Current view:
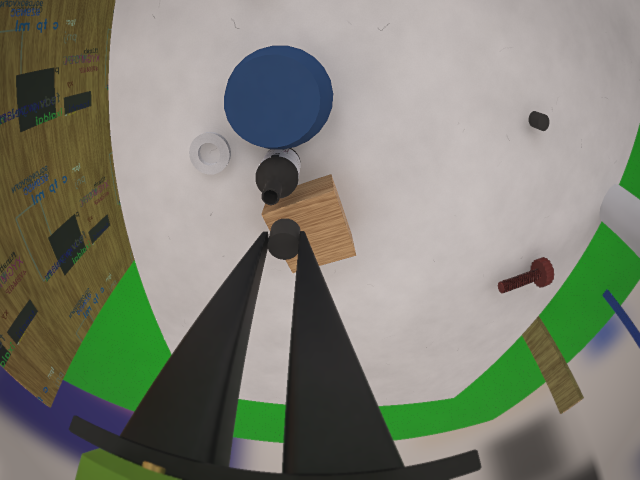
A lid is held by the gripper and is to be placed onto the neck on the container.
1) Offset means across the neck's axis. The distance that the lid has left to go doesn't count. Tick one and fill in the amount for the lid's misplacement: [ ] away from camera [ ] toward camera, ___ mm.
Away from camera, 8.2 mm
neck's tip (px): (270, 197)
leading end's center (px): (285, 231)
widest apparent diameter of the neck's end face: 19 px
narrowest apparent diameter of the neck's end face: 17 px
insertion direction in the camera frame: [-0.02, -0.57, 0.82]
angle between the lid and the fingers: 2°
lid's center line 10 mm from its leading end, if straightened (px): (283, 241)
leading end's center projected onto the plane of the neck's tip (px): (288, 213)
